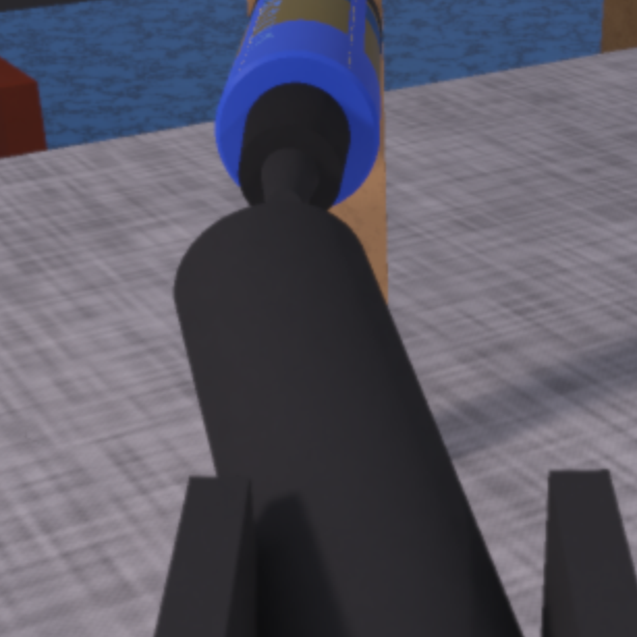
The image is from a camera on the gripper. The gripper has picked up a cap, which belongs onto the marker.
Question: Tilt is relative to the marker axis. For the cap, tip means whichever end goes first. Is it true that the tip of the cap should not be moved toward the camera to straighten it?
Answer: Yes
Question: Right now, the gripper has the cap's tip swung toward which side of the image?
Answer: Left
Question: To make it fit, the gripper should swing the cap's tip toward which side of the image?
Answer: Right
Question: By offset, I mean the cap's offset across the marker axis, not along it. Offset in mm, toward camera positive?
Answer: 2.2 mm
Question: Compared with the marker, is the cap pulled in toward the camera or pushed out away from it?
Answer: Pulled in
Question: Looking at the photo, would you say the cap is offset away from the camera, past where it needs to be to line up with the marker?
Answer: No
